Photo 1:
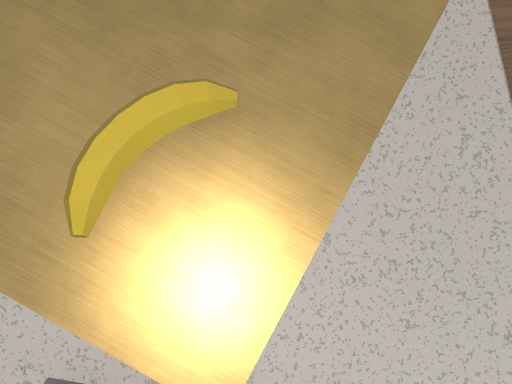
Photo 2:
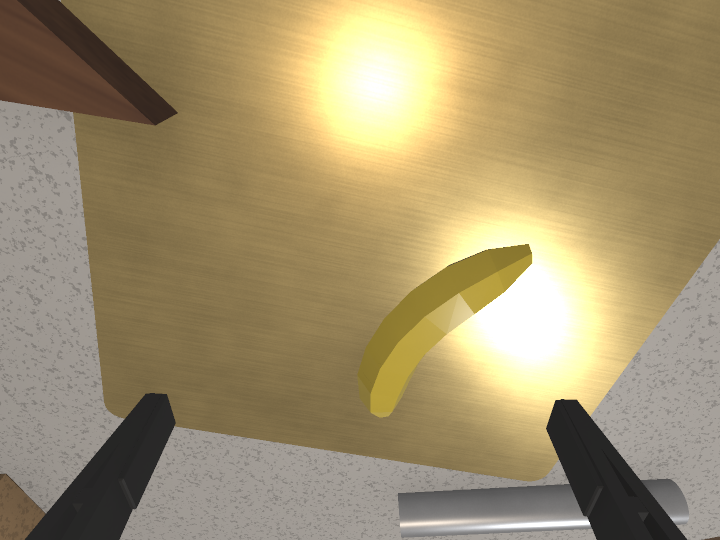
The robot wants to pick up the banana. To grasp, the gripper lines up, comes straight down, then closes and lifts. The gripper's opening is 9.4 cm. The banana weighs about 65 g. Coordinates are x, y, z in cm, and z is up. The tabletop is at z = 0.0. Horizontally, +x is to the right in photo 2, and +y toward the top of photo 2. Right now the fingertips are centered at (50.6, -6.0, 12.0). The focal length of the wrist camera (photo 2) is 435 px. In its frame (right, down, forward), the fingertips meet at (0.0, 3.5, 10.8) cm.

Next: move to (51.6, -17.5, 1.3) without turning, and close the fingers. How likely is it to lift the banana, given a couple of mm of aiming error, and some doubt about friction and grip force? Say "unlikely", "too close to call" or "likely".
too close to call
